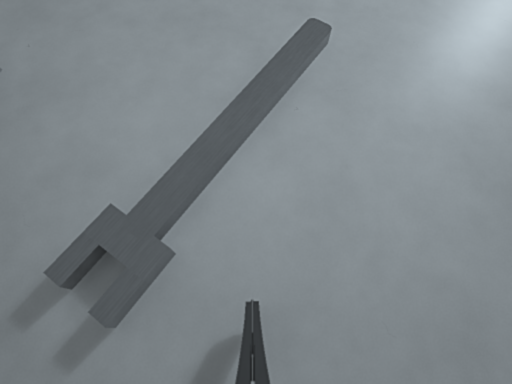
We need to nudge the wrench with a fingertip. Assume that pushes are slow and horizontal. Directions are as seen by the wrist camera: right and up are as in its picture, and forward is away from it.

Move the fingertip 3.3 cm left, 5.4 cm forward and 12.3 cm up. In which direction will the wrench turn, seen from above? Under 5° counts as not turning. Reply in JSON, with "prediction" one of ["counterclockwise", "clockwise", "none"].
{"prediction": "none"}
